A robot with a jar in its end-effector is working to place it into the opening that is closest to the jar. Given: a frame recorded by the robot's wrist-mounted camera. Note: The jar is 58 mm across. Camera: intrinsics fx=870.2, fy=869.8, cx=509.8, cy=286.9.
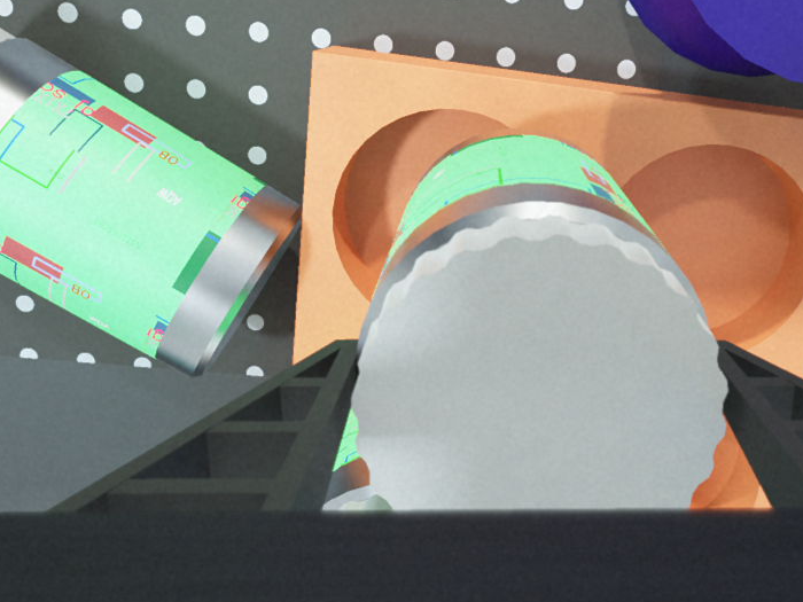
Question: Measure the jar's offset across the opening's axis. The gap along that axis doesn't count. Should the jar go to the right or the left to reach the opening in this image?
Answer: The left

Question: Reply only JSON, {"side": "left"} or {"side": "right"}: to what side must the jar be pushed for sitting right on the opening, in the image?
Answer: {"side": "left"}

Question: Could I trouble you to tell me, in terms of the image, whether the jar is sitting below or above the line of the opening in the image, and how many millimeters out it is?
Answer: Above, 0.8 mm

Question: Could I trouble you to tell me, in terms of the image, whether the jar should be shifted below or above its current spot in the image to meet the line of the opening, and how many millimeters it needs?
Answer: Below, 0.8 mm
